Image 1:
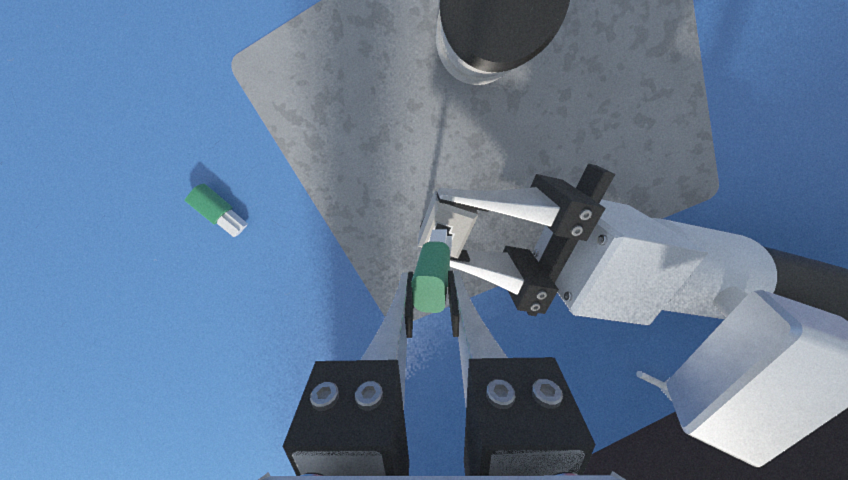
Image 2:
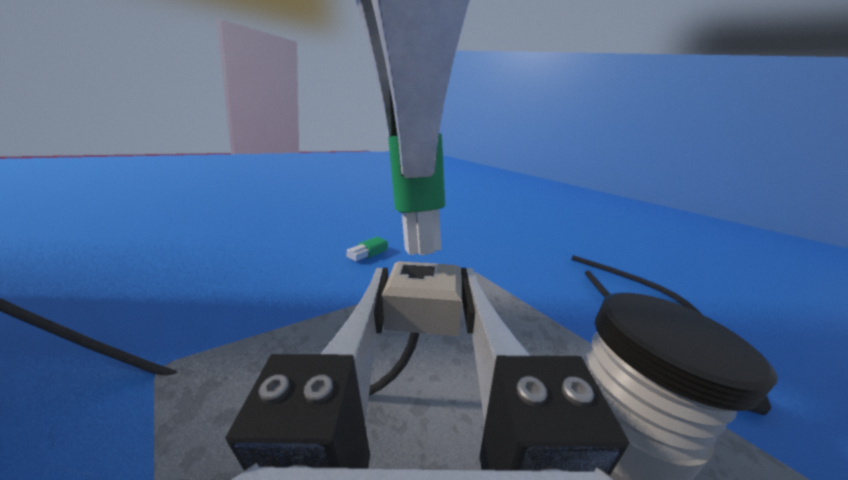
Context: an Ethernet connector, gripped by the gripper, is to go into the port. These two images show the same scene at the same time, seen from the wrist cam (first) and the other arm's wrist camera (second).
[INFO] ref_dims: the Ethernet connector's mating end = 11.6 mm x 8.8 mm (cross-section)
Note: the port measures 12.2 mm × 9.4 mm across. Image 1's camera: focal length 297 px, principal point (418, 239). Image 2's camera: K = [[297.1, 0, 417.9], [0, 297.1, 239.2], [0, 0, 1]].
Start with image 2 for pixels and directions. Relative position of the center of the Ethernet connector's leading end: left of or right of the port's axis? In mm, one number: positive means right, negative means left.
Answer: 1.8

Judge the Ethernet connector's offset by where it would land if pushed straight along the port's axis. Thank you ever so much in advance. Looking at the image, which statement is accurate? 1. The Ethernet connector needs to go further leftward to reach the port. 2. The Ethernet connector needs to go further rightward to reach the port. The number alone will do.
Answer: 1

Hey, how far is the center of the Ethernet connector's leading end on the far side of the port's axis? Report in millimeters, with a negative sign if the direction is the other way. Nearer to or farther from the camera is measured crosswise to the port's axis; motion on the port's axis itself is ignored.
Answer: 0.7

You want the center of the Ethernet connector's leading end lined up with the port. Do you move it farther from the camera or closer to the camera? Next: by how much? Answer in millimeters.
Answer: closer, 0.7 mm

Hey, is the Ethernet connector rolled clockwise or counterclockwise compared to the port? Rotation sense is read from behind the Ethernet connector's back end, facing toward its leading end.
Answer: counterclockwise

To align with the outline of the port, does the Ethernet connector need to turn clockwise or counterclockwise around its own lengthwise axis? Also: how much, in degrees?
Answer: clockwise, 23°

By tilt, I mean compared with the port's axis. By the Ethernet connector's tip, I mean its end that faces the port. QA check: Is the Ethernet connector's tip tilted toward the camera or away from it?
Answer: The tip is tilted 8° toward the camera.

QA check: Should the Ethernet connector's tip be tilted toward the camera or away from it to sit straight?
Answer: The tip should be tilted 8° away from the camera.

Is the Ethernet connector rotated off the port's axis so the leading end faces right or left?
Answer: right

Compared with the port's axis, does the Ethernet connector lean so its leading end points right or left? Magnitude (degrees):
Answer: right, 4°
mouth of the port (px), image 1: (439, 235)
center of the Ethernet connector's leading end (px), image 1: (440, 240)
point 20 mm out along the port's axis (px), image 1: (442, 257)
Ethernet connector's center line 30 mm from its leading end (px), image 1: (431, 279)
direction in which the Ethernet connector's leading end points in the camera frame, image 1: [0.17, -0.50, 0.85]
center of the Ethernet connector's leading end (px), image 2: (422, 249)
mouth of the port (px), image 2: (418, 270)
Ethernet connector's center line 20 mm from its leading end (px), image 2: (418, 194)
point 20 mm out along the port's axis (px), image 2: (417, 219)
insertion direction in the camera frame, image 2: [0.00, 0.91, 0.41]
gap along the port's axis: 8.0 mm
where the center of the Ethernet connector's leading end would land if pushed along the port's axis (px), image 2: (422, 269)
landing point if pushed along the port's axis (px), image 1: (439, 232)

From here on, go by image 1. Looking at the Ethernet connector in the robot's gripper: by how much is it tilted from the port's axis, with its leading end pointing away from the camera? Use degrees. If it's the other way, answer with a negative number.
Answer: -1
